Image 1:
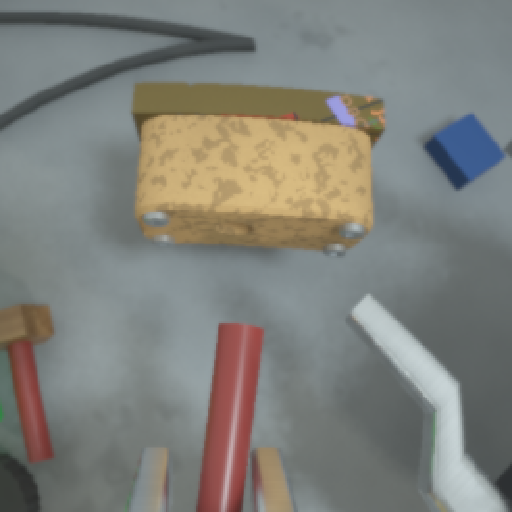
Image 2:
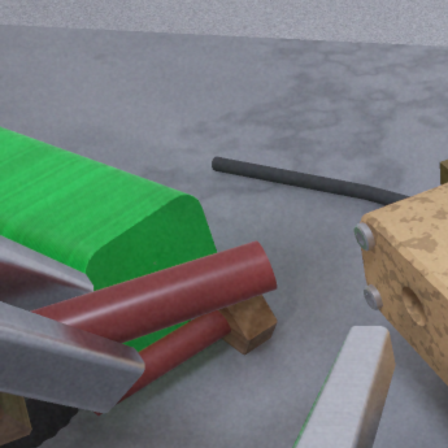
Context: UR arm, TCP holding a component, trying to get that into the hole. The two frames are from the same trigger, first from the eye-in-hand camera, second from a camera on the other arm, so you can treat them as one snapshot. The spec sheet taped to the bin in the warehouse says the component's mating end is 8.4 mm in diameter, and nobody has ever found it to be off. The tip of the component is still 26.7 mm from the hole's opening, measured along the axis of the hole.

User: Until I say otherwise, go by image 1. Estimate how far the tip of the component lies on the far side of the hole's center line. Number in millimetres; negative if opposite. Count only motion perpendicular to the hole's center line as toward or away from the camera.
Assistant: -25.2
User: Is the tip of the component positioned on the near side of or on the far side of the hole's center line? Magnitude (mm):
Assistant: 25.2 mm to the near side
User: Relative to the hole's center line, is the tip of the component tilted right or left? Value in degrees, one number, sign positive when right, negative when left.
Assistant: 4
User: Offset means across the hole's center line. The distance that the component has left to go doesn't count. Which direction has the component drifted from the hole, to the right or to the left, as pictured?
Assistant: It has drifted to the right.
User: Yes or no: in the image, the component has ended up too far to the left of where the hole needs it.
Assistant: No
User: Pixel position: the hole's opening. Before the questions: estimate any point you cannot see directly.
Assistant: (233, 228)
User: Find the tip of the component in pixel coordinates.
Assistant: (241, 327)
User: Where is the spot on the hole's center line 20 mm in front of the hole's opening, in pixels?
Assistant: (230, 312)
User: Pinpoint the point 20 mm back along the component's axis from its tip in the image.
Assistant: (228, 436)
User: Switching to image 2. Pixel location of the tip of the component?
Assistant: (266, 265)
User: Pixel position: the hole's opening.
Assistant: (413, 306)
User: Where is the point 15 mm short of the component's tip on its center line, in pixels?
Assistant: (167, 297)
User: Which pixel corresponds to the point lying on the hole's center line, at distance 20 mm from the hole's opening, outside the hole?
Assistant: (324, 348)
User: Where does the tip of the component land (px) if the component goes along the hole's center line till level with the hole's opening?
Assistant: (409, 209)
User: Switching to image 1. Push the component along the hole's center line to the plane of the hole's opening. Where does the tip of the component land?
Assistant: (245, 189)
